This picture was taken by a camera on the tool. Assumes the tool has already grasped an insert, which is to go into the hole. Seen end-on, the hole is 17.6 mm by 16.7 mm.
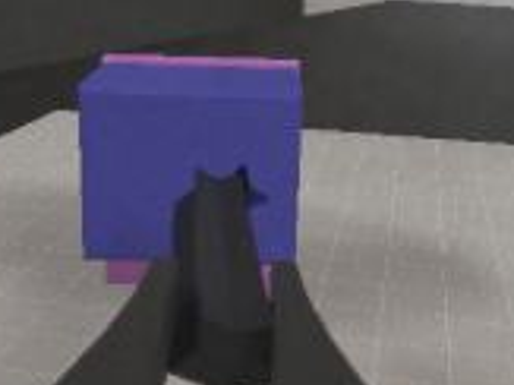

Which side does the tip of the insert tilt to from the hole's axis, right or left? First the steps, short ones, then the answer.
Tip at [211, 199]
50 mm back along its center line: [222, 309]
If it were straight, that would be at [194, 309]
The difference has a component of 28.3 px right
At about 6.97 px/mm, that's 28.3 / 6.97 = 4.1 mm
Its tail end leans asin(4.1 / 50) = 5° that way, so its tip points left
Answer: Left

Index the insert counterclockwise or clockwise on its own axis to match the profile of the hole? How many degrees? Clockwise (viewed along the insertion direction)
Counterclockwise, 28°

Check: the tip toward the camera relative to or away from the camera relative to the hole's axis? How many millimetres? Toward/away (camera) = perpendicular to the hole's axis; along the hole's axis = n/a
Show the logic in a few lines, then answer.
Tip at [211, 199], hole at [232, 198]
Gap along the axis ≈ 26.7 mm
Pushed straight in, it lands at [217, 163]
Its miss has a component of 33.9 px toward the camera
Scale that way ≈ 4.03 px/mm
Offset = 33.9 / 4.03 = 8.4 mm
Answer: Toward, 8.4 mm

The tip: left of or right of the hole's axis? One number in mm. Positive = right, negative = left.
-4.6

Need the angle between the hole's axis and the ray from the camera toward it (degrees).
18°

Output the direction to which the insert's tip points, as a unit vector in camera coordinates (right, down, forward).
[-0.09, -0.28, 0.95]

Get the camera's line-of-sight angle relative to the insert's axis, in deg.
19°
